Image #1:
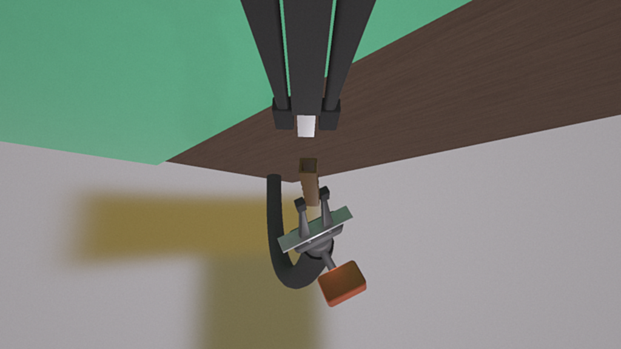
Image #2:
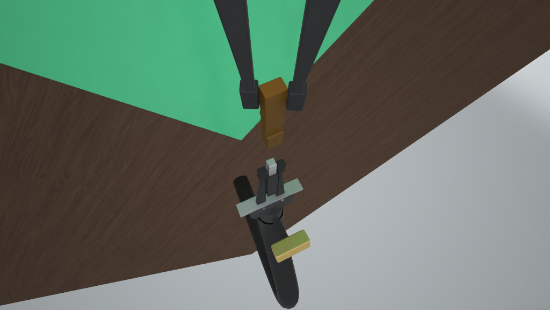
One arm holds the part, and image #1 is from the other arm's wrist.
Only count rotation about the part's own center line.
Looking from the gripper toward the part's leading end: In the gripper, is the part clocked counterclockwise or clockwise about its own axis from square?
counterclockwise
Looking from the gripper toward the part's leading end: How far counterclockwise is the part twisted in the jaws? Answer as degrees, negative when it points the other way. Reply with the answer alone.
28
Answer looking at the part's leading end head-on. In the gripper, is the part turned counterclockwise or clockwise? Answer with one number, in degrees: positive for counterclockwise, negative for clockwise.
-28
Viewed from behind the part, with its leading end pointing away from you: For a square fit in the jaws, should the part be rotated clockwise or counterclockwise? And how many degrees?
clockwise, 28°
